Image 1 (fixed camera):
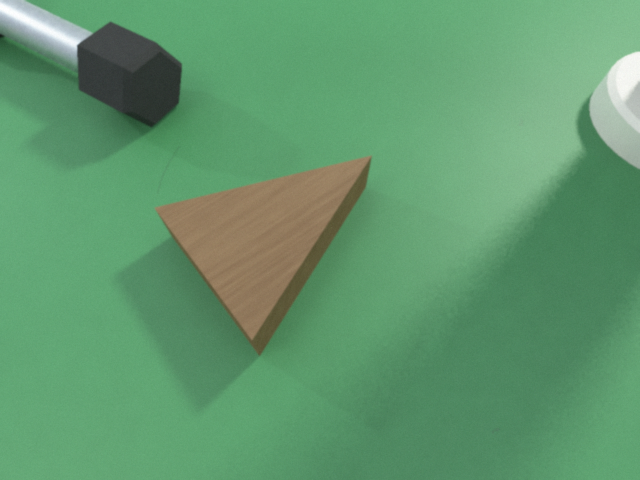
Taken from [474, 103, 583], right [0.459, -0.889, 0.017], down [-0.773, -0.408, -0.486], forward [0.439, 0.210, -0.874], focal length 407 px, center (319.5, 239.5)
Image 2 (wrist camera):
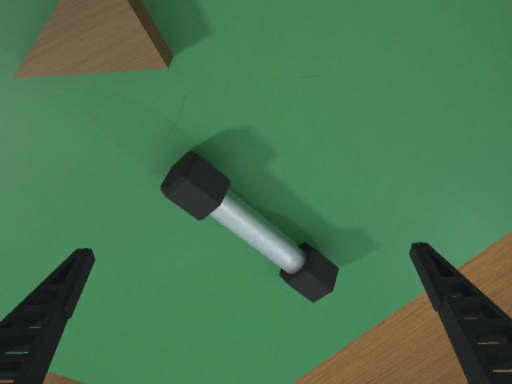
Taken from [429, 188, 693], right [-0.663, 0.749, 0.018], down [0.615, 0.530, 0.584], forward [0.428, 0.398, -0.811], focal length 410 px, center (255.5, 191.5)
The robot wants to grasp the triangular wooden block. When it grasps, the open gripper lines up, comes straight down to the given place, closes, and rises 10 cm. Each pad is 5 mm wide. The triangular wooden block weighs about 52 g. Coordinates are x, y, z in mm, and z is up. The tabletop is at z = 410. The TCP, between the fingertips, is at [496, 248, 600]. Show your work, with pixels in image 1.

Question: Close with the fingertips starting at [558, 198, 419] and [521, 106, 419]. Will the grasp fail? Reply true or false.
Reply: Open fingertips: [220, 191] and [358, 344]
Their height above the table: 9 mm
Way in: clear.
The fingers overlap it by 16 mm from their tips.
Width at the pads: 49 mm
Once gripped, the pads press on it about 20° from head-on.
Weight: about 52 g
Center of mass: [266, 240], 1 mm horizontally from the middle of where it's gripped
The pads can hold that.
Answer: false
